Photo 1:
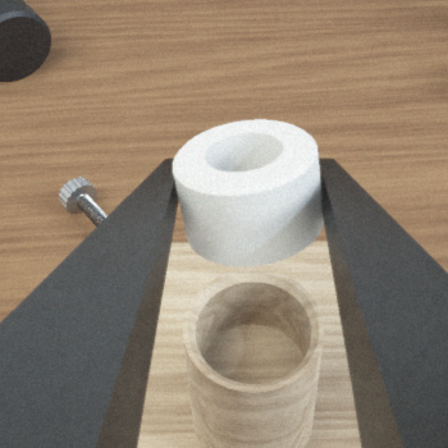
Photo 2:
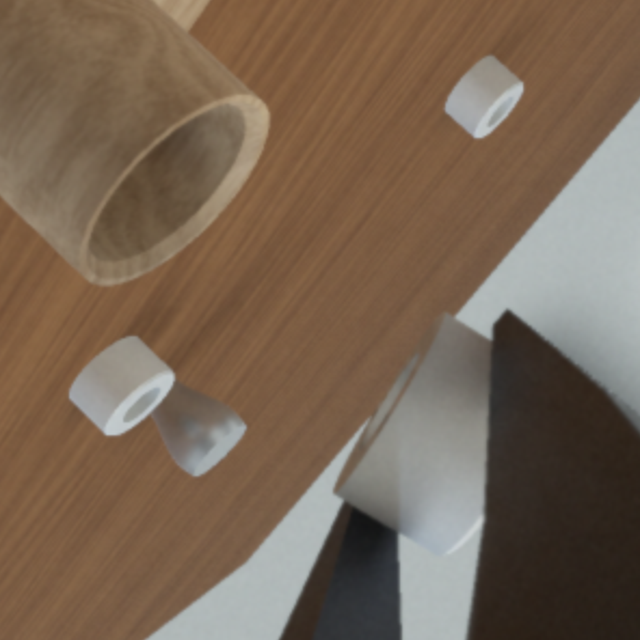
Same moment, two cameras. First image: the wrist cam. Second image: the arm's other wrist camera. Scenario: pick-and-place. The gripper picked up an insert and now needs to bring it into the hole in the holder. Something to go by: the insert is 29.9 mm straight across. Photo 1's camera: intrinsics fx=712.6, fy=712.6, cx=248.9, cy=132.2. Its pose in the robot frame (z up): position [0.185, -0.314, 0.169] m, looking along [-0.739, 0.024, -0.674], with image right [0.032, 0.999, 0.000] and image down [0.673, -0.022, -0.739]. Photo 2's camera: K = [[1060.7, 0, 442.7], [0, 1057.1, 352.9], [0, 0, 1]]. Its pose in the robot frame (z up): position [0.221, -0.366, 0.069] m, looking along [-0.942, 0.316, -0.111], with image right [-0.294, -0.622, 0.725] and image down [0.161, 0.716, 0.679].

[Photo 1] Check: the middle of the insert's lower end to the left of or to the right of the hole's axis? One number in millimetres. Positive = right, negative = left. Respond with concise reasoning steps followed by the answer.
Leading end at [254, 222], hole at [253, 326]
Gap along the axis ≈ 44.1 mm
Pushed straight in, it lands at [253, 334]
Its miss has a component of 0.5 px right
Scale that way ≈ 3.86 px/mm
Offset = 0.5 / 3.86 = 0.1 mm
Answer: 0.1
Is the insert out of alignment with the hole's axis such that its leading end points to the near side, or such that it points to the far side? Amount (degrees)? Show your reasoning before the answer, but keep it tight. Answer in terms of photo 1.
If it were straight, the insert would be seen about 40° from end-on
It's seen about 55° from end-on
Its rear end leans 55 - 40 = 15° to the far side, so its leading end points to the near side
Answer: Near side, 15°
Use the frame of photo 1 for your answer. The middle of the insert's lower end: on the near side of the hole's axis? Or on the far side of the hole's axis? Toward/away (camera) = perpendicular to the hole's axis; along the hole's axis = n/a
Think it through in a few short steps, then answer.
Photo 1: leading end at [254, 222], hole at [253, 326]
Photo 2: leading end at [388, 401], hole at [179, 193]
Let g be the gap along the axis, d the offset away from photo 1's camera, and s the offset to the right in photo 1
s ≈ 0.1 mm
In photo 1 it looks 21.5 mm out along the axis: 0.54 g + 0.84 d = 21.5
In photo 2 it looks 39.9 mm out along the axis: 0.93 g + 0.36 d + 0.13 s = 39.9
Solving: g = 43.9 mm, d = -2.6 mm
Answer: Near side
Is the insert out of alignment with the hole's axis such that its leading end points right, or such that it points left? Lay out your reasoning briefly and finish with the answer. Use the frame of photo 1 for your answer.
Leading end at [254, 222]
10 mm back along its center line: [248, 183]
If it were straight, that would be at [255, 191]
The difference has a component of 6.4 px left
At about 4.81 px/mm, that's 6.4 / 4.81 = 1.3 mm
Its rear end leans asin(1.3 / 10) = 7° that way, so its leading end points right
Answer: Right
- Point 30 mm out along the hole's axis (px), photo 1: [254, 254]
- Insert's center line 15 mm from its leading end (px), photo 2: [478, 456]
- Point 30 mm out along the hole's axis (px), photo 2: [324, 331]
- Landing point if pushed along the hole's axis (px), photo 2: [169, 193]
